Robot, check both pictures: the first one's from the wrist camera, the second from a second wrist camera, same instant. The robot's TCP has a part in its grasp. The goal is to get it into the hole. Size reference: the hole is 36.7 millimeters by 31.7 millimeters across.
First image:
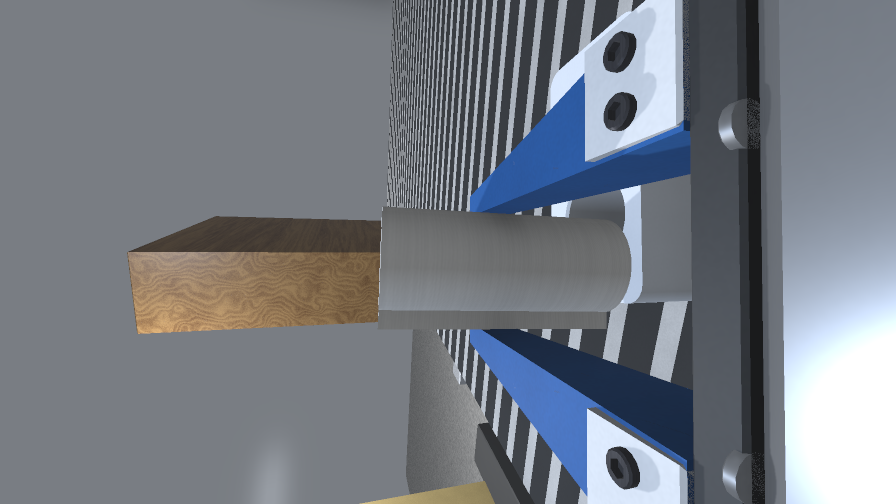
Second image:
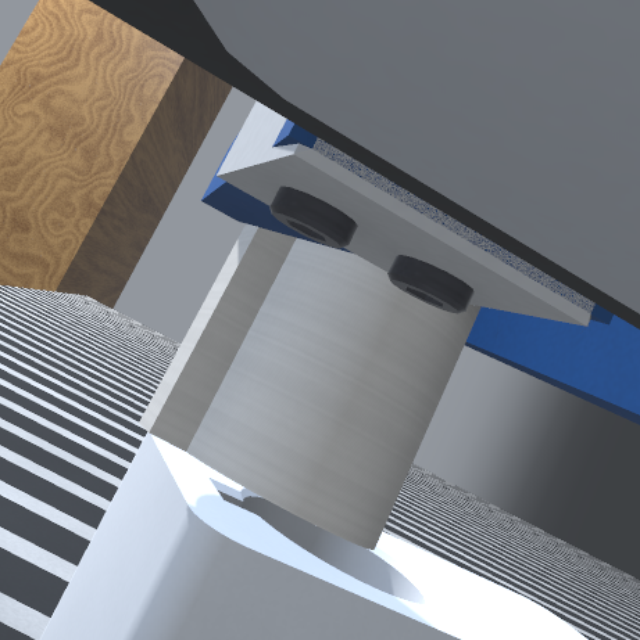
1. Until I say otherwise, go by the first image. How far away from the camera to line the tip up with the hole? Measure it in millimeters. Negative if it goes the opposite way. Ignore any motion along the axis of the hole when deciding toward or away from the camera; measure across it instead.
+11.3
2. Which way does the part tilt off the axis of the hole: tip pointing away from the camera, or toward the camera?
Toward
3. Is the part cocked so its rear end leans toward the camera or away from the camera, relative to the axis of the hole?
Away
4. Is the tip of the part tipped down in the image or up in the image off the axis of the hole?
Down
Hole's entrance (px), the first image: (591, 217)
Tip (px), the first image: (600, 265)
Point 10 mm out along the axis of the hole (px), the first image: (568, 216)
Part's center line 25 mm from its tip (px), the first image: (531, 263)
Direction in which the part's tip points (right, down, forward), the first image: [0.98, 0.04, 0.19]
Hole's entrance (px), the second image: (335, 541)
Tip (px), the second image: (271, 492)
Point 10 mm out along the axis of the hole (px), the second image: (362, 482)
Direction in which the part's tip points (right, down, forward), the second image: [-0.45, 0.86, -0.24]
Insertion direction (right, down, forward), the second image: [-0.45, 0.88, -0.15]
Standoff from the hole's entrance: 4.6 mm
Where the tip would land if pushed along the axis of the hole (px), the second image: (257, 523)
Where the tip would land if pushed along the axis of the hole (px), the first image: (611, 265)
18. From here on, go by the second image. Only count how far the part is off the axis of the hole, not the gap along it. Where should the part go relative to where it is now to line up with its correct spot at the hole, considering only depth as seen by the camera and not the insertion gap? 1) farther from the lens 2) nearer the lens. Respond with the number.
1
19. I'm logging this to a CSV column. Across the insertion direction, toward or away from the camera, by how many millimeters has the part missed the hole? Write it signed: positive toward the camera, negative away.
17.0
